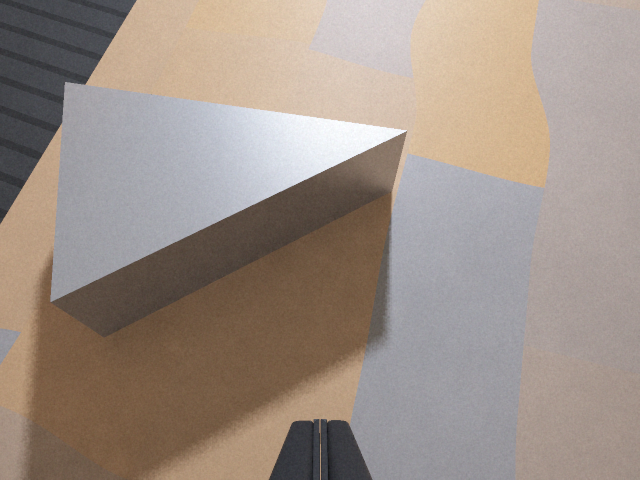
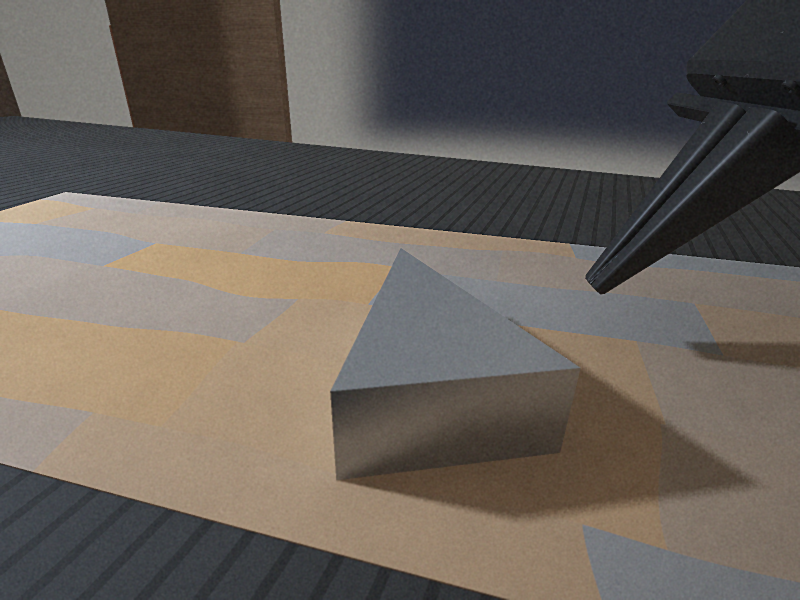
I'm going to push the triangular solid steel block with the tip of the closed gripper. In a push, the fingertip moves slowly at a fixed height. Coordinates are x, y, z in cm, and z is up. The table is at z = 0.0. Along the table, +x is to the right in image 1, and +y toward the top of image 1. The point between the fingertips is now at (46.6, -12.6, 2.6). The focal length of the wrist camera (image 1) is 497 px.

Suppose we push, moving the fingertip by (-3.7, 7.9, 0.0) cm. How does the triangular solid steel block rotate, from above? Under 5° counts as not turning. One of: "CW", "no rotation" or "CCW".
CCW
